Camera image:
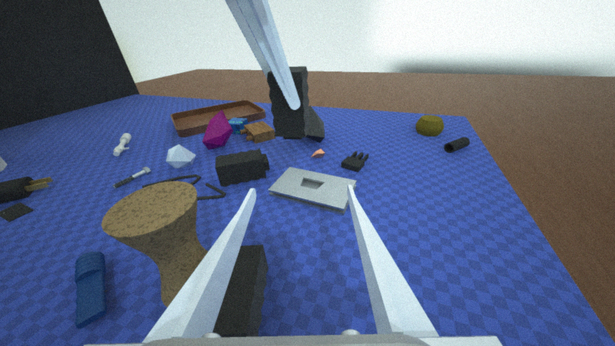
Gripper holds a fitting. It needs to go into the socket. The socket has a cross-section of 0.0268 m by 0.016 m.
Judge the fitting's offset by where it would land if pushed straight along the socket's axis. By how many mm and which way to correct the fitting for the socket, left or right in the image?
15 mm right
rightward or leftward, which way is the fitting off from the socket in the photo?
leftward
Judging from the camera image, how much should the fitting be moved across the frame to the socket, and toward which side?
15 mm toward the right
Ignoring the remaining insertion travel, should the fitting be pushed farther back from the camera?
Yes.
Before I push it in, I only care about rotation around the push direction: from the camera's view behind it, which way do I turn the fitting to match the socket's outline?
Clockwise
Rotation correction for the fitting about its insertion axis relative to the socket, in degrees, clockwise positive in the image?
+15
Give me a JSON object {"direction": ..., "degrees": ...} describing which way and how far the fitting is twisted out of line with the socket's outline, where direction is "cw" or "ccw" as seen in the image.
{"direction": "ccw", "degrees": 15}
